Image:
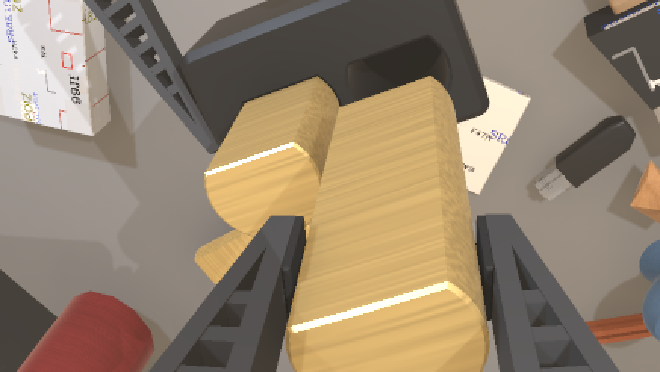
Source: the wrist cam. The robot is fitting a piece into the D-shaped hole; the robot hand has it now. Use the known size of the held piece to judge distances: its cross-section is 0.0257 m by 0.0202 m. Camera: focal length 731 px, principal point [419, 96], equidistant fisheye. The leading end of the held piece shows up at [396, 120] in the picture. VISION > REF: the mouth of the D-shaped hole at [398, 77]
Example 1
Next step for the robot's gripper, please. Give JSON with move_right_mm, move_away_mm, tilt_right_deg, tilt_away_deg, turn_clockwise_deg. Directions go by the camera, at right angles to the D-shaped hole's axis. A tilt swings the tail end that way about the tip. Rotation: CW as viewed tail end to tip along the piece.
{"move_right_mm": 0.0, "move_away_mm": 0.0, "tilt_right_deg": 0, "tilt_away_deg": 0, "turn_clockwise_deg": 0}
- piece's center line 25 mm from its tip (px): [394, 171]
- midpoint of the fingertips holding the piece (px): [390, 241]
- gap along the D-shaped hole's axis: 28.8 mm
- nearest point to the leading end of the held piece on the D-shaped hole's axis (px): [396, 120]
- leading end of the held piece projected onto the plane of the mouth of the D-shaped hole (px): [398, 77]
